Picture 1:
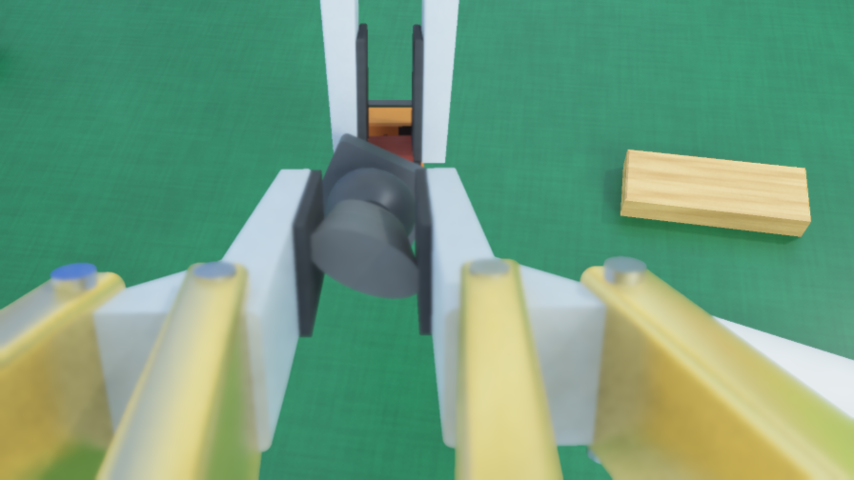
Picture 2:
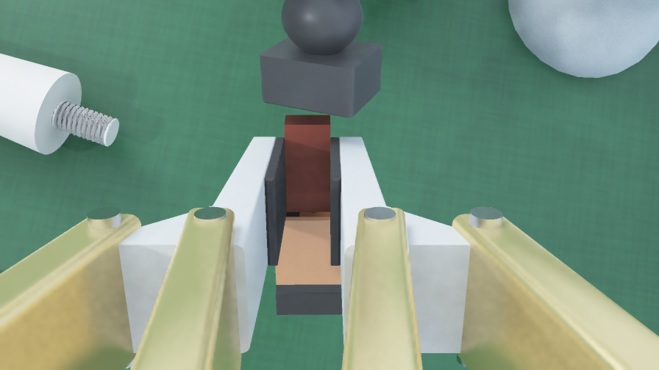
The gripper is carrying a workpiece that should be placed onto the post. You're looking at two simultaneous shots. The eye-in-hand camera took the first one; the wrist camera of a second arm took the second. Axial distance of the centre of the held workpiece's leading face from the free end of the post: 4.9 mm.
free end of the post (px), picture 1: [389, 175]
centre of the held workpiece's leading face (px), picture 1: [373, 190]
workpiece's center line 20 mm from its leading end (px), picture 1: [371, 215]
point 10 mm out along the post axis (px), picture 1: [389, 189]
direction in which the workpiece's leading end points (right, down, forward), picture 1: [-0.04, -0.29, 0.96]
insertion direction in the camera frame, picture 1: [-0.04, -0.37, 0.93]
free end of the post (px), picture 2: [307, 119]
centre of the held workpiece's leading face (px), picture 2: [322, 95]
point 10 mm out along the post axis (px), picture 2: [306, 75]
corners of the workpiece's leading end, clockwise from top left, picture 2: [260, 102], [297, 76], [381, 89], [352, 119]
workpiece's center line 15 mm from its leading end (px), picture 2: [322, 28]
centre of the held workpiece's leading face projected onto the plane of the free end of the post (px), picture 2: [322, 116]
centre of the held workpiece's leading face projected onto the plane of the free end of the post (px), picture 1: [374, 183]

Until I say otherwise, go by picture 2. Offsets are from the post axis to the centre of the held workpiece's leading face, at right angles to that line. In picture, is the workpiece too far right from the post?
Yes

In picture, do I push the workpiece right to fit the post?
No

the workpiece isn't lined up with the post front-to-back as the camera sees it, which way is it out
back, away from the camera

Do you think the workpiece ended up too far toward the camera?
No

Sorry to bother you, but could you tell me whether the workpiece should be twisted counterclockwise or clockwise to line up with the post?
Counterclockwise

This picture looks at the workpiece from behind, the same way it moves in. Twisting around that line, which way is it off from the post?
Clockwise.

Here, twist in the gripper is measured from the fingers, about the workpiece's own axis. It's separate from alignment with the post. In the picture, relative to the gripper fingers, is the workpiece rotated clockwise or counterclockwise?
It's rotated clockwise.

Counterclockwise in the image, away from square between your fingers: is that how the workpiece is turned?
No

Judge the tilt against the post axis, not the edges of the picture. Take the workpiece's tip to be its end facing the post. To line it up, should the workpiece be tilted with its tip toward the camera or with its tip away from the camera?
Tilt it 5° with its tip toward the camera.

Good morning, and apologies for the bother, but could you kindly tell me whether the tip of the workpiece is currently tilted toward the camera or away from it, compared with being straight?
Away
